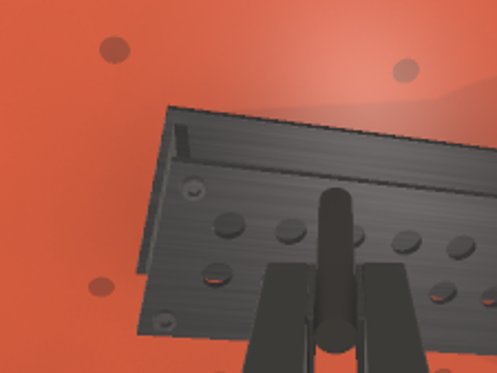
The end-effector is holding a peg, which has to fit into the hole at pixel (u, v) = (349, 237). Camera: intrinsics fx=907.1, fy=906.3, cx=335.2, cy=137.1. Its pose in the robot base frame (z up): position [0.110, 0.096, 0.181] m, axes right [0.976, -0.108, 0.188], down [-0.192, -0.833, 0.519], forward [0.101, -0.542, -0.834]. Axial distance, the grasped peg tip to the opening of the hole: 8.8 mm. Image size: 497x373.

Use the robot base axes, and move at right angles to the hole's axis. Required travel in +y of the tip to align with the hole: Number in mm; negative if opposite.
-17.1
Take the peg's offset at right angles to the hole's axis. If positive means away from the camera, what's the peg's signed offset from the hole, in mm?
-17.3 mm
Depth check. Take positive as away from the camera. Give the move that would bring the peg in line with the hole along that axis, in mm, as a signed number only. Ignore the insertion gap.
+17.3
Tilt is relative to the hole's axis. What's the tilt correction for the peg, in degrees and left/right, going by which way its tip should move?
8° left
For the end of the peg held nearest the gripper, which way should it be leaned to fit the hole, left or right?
right
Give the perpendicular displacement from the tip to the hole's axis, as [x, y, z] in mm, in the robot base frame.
[3.1, -17.1, 0.0]
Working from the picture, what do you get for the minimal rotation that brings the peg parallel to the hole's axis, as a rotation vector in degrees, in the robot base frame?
[9, 10, 0]
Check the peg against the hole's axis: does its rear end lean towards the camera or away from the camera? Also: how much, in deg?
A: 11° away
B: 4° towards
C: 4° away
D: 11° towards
D
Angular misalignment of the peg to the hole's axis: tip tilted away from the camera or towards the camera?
Away
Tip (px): (335, 202)
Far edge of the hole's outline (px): (353, 249)
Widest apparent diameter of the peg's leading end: 34 px
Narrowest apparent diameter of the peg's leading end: 29 px
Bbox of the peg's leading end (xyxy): [318, 187, 352, 216]
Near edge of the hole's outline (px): (345, 225)
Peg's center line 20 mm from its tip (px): (335, 252)
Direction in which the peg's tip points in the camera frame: [0.00, -0.40, 0.91]
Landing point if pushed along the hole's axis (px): (327, 178)
